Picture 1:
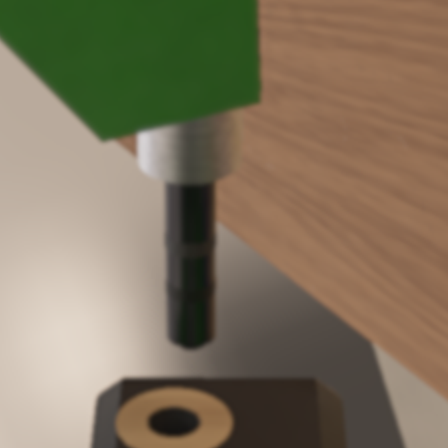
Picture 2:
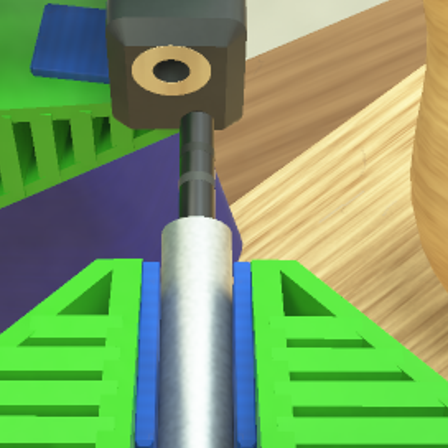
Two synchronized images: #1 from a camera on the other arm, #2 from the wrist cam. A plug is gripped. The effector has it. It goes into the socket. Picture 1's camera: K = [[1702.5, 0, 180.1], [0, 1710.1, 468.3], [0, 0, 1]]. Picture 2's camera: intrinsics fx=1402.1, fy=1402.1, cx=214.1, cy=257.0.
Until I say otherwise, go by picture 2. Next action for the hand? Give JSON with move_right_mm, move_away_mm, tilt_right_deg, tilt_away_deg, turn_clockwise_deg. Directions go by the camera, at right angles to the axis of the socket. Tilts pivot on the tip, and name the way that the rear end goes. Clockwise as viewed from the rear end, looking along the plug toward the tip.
{"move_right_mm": -2.7, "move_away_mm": -1.1, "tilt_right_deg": 0, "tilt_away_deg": 0, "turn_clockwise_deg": 0}
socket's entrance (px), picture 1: (174, 422)
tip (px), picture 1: (190, 340)
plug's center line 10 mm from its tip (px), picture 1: (190, 214)
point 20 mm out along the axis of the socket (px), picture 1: (170, 166)
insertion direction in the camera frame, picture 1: [0.01, 0.80, 0.61]
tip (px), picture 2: (197, 117)
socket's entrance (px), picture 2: (171, 70)
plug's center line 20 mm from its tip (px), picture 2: (196, 289)
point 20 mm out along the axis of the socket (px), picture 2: (168, 236)
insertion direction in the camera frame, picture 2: [0.00, -0.86, 0.51]
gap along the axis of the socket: 5 mm
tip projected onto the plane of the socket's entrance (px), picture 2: (197, 78)
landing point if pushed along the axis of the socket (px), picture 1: (191, 400)
